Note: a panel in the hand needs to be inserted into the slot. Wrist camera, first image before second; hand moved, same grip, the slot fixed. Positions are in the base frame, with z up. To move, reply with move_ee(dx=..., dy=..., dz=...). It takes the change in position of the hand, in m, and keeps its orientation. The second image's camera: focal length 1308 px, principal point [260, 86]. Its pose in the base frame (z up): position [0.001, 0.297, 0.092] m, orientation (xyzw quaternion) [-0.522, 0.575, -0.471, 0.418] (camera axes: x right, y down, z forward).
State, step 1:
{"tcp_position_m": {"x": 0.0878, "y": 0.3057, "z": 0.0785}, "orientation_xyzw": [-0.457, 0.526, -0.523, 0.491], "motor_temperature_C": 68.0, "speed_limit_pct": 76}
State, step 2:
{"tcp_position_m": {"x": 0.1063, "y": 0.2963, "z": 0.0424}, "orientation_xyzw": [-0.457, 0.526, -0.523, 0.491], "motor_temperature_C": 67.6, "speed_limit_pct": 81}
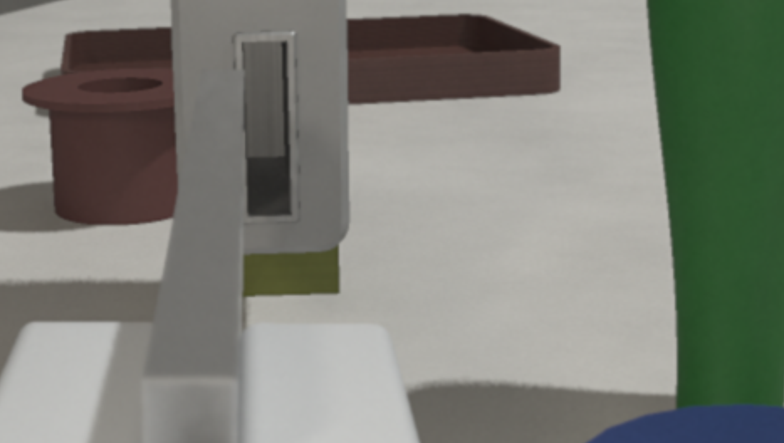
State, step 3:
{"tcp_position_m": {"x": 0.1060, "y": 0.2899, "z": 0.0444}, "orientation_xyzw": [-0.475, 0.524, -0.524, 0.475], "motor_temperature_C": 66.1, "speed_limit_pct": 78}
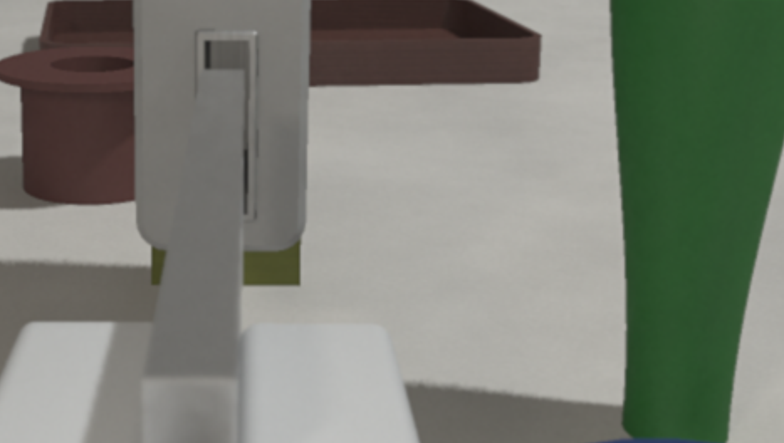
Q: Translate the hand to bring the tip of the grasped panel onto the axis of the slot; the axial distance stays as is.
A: move_ee(dx=0.0000, dy=-0.0002, dz=0.0003)
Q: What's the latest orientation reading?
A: [-0.475, 0.524, -0.524, 0.475]
